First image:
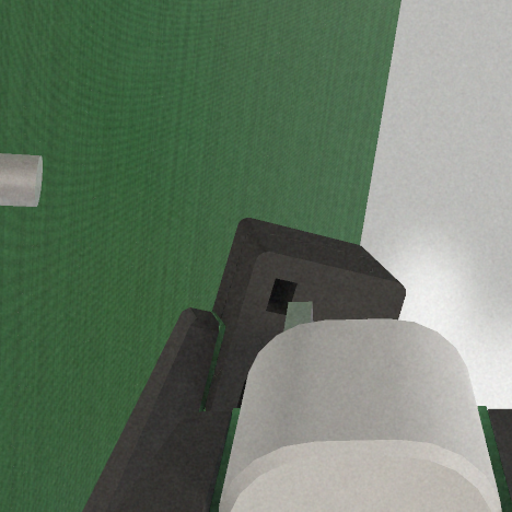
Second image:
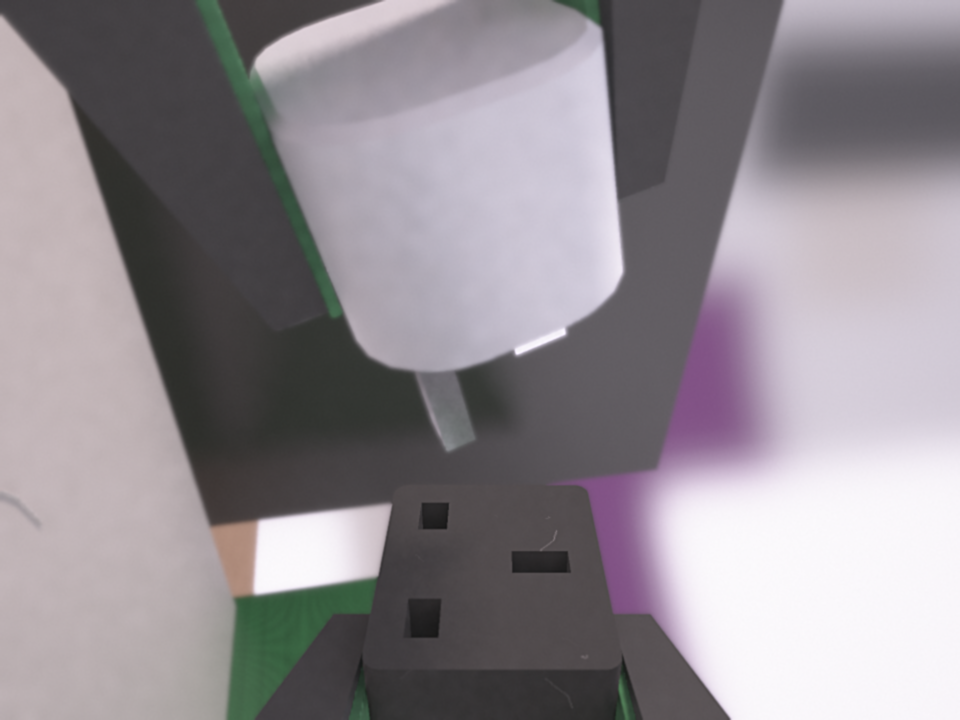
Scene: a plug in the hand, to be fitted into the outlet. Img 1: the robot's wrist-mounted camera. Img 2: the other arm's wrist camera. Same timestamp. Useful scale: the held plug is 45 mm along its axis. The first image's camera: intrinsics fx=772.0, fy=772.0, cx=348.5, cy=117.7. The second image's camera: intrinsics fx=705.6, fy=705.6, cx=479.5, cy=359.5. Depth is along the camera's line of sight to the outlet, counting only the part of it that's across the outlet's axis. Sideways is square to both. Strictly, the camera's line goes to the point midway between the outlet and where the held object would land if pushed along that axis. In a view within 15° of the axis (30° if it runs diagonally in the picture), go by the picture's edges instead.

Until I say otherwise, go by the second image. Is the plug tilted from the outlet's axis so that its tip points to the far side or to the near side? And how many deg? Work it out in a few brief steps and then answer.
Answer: If it were straight, the plug would be seen about 64° from end-on
It's seen about 50° from end-on
Its tail end leans 64 - 50 = 14° to the near side, so its tip points to the far side
Answer: Far side, 14°
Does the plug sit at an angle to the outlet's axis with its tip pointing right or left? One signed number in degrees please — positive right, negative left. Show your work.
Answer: Tip at [489, 359]
30 mm back along its center line: [440, 170]
If it were straight, that would be at [488, 146]
The difference has a component of 46.4 px left
At about 8.17 px/mm, that's 46.4 / 8.17 = 5.7 mm
Its tail end leans asin(5.7 / 30) = 11° that way, so its tip points right
Answer: 11
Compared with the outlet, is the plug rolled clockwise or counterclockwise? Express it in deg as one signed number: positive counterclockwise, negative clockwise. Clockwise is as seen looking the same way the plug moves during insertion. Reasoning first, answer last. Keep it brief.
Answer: Across its tip, its midline runs from [416, 390] to [560, 329]
Matched to the outlet, that would run from [412, 372] to [568, 346]
So it's rolled about 20° counterclockwise
Answer: 20
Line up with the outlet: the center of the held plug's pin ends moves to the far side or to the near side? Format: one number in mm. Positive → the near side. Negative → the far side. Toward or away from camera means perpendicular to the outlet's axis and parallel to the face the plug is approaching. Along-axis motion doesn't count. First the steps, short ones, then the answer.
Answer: The second image: tip at [489, 359], outlet at [491, 561]
The first image: tip at [359, 372], outlet at [309, 356]
Let g be the gap along the axis, d the offset away from the second image's camera, and s the offset to the right in the second image
s ≈ -0.1 mm
In the second image it looks 28.3 mm out along the axis: 0.74 g + 0.67 d = 28.3
In the first image it looks 6.5 mm out along the axis: 0.43 g - 0.66 d + 0.62 s = 6.5
Solving: g = 29.7 mm, d = 9.4 mm
Answer: 9.4
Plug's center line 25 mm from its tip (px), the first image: [360, 476]
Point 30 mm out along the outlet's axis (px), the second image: [490, 388]
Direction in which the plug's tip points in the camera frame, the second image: [0.20, 0.74, 0.64]
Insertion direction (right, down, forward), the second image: [0.01, 0.90, 0.44]
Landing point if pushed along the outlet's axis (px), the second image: [490, 522]
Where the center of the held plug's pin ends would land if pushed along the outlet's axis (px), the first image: [321, 314]
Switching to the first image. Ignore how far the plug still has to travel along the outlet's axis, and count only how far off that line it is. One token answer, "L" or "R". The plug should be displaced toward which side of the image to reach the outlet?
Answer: L
